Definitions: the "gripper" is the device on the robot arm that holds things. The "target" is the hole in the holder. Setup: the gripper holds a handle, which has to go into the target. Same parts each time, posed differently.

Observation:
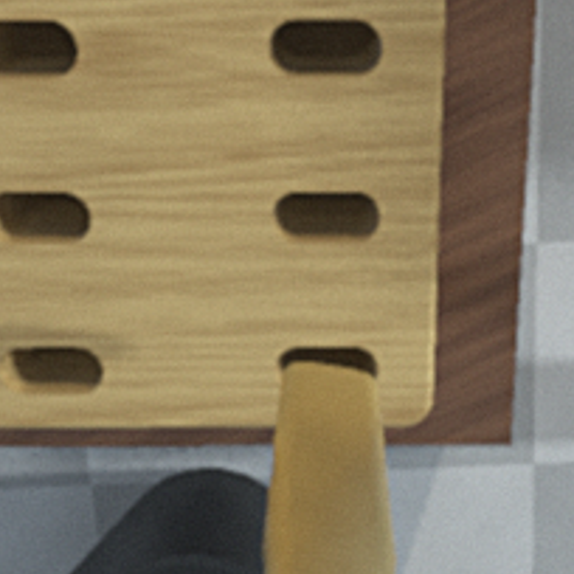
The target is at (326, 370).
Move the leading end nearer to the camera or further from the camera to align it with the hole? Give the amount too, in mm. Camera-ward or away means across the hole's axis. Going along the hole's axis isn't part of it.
further, 4.4 mm

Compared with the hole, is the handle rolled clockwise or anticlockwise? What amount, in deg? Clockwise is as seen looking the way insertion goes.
clockwise, 10 degrees

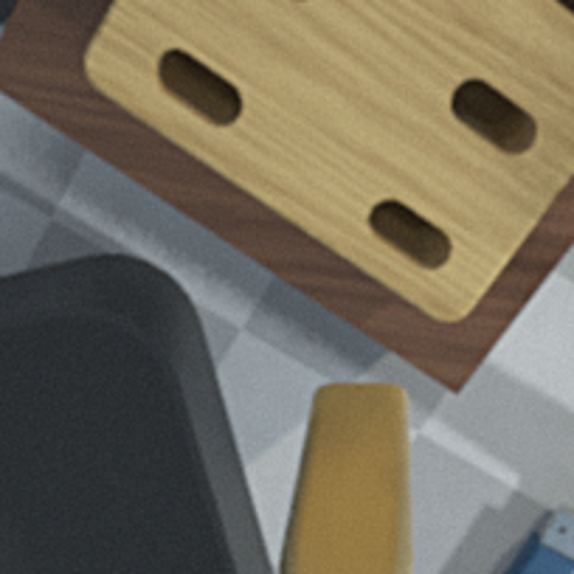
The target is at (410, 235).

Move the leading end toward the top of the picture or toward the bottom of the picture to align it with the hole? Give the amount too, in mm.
up, 13.1 mm

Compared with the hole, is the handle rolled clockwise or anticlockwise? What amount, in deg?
anticlockwise, 34 degrees

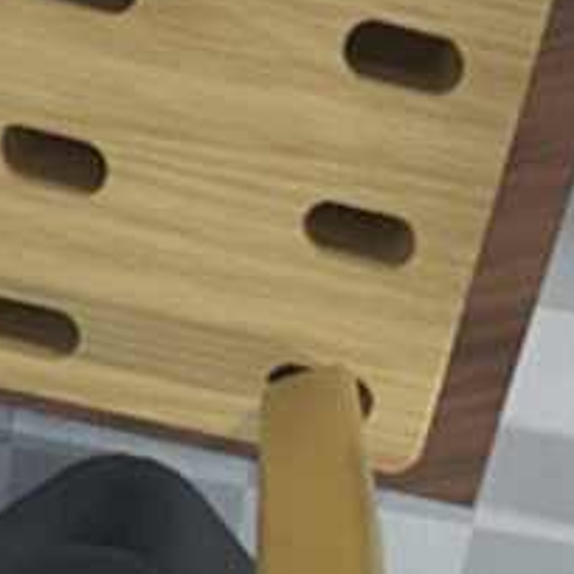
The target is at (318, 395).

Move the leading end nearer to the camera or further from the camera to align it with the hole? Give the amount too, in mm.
further, 2.2 mm

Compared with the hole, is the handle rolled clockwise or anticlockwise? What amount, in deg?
anticlockwise, 32 degrees

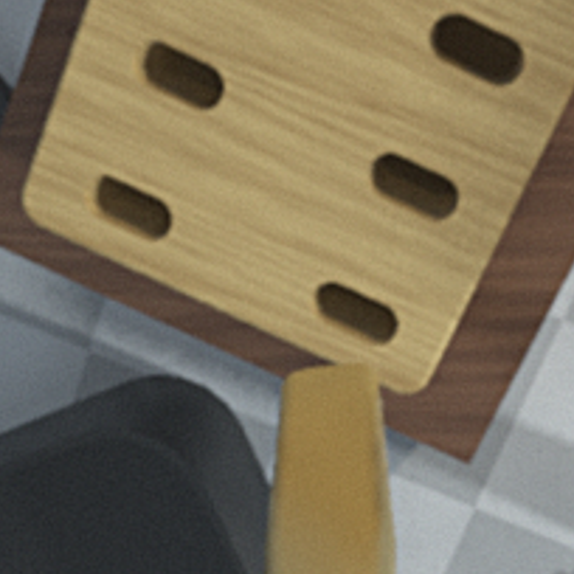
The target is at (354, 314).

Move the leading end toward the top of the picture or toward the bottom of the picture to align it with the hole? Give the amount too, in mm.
up, 0.2 mm

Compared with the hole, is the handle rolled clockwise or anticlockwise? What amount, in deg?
anticlockwise, 33 degrees

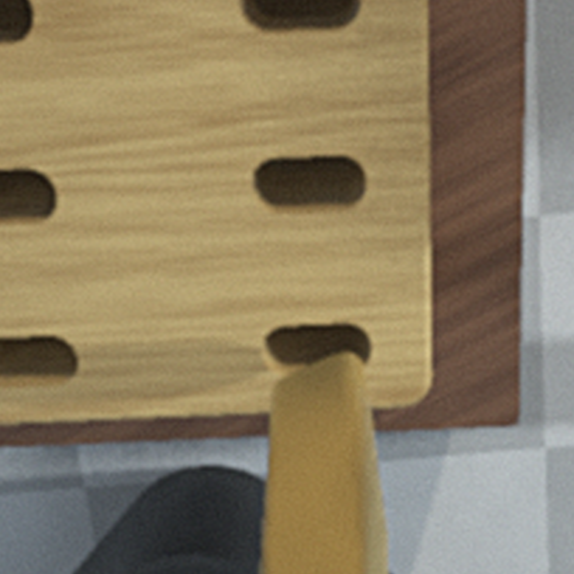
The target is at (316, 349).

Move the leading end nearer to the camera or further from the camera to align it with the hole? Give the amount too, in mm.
nearer, 2.2 mm

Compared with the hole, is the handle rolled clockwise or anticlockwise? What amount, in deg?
anticlockwise, 21 degrees

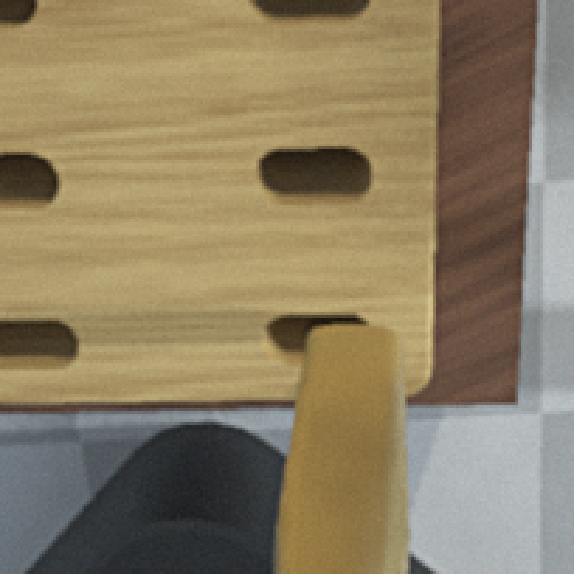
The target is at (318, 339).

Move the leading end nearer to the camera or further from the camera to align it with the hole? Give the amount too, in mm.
further, 2.4 mm

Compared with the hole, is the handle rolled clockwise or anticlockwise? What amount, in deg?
clockwise, 1 degree

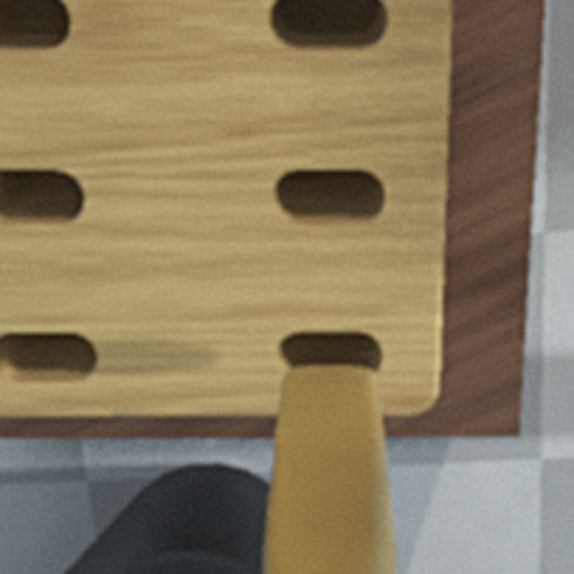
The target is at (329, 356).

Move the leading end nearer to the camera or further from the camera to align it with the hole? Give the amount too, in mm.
0.0 mm

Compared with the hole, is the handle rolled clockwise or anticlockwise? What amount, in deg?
0 degrees

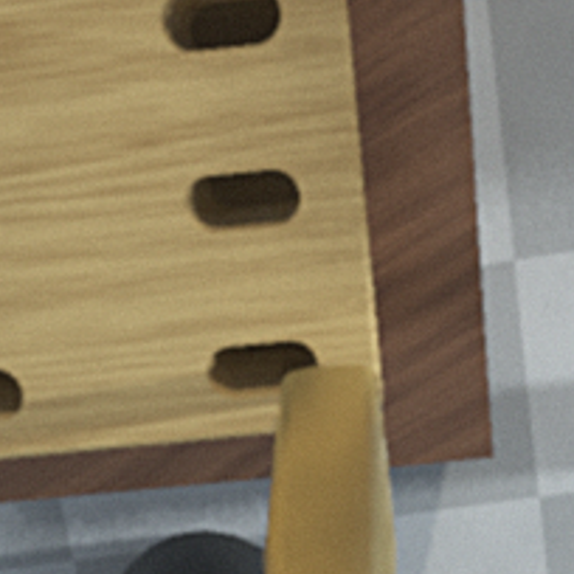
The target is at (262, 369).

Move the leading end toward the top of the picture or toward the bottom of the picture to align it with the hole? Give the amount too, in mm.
up, 1.0 mm

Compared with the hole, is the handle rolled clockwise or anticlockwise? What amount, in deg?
0 degrees
